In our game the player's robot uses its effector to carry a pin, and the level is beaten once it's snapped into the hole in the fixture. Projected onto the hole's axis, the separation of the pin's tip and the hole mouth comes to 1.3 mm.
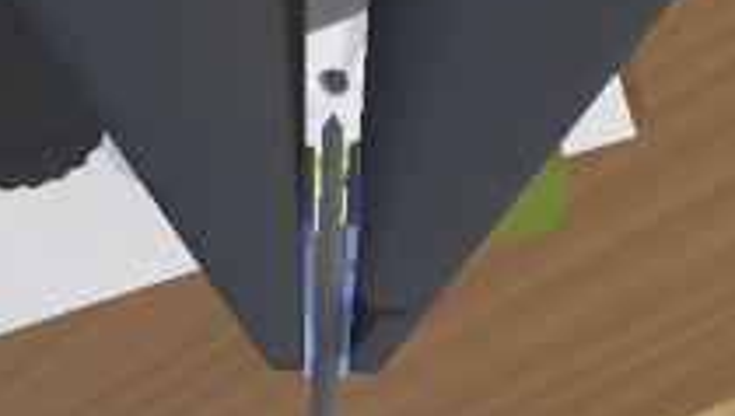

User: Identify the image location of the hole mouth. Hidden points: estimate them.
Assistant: (331, 83)
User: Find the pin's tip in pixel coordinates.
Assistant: (333, 114)
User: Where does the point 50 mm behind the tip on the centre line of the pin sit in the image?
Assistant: (325, 362)
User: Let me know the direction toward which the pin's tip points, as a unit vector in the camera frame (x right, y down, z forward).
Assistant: [0.00, -0.68, 0.73]
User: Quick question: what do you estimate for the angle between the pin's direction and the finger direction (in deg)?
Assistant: 65°
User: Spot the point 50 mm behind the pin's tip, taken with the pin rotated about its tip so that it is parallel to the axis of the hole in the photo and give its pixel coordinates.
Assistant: (332, 391)
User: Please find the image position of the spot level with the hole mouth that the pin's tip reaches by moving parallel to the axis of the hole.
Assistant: (333, 108)
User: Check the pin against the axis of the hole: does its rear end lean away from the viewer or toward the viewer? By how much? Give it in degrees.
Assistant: Toward, 5°
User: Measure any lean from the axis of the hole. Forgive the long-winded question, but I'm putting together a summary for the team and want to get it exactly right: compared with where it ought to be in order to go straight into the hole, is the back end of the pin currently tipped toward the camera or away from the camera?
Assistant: Toward
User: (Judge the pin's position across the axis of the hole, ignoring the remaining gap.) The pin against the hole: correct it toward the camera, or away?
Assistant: toward the camera
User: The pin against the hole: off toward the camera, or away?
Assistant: away
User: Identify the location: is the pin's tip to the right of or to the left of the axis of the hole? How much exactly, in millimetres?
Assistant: Right, 0.3 mm
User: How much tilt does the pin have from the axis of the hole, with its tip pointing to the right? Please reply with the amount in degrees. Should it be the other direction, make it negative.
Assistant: 1
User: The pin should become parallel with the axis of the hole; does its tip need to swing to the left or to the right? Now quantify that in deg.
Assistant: Left, 1°
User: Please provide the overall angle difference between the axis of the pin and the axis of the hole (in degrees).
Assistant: 5°
